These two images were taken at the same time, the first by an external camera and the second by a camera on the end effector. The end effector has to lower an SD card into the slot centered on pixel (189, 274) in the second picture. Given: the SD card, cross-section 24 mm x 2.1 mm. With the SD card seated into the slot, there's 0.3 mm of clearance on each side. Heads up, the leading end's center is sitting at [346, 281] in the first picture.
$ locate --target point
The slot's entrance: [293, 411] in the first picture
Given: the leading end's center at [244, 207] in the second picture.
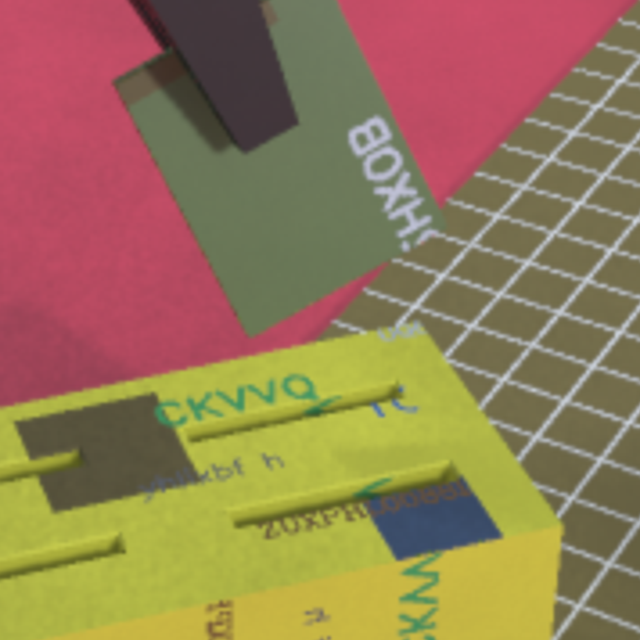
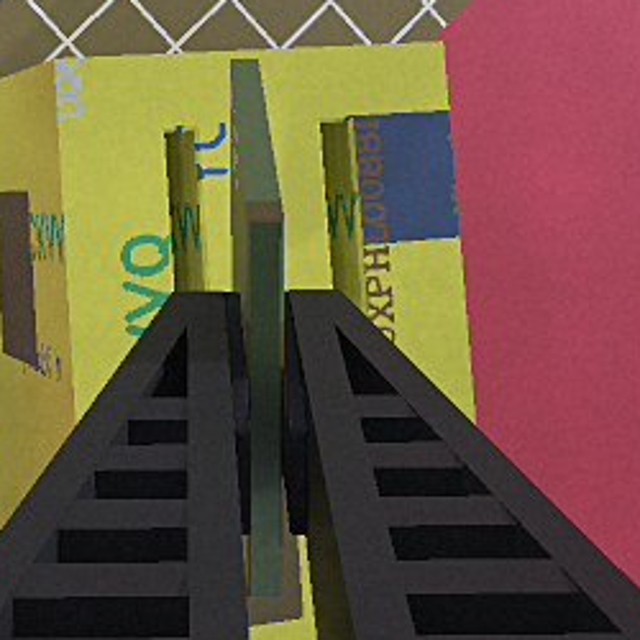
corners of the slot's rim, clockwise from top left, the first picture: [182, 426], [394, 381], [404, 395], [190, 441]
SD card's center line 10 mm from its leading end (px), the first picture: [306, 203]
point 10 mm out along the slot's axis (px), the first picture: [294, 338]
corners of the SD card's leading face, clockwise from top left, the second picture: [230, 57], [258, 57], [258, 350], [231, 350]
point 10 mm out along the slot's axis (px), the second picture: [228, 280]
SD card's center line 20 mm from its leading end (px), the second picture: [256, 322]
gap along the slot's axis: 15.9 mm
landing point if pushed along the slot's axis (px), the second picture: [181, 207]
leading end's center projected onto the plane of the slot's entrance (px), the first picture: [342, 398]
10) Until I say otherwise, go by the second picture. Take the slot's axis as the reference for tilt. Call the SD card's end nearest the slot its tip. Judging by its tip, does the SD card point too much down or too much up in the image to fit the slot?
up
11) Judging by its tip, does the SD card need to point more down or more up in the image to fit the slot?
down
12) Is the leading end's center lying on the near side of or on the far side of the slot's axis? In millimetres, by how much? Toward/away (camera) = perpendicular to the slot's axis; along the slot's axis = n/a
1.2 mm to the near side
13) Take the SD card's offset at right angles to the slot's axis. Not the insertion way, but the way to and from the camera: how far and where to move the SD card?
1.2 mm farther from the camera
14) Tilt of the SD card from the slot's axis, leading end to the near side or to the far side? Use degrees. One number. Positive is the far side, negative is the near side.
16
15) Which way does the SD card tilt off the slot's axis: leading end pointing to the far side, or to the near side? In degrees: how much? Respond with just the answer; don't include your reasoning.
16° to the far side
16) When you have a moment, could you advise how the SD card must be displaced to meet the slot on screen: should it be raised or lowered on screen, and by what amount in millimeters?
Lowered, 5.7 mm
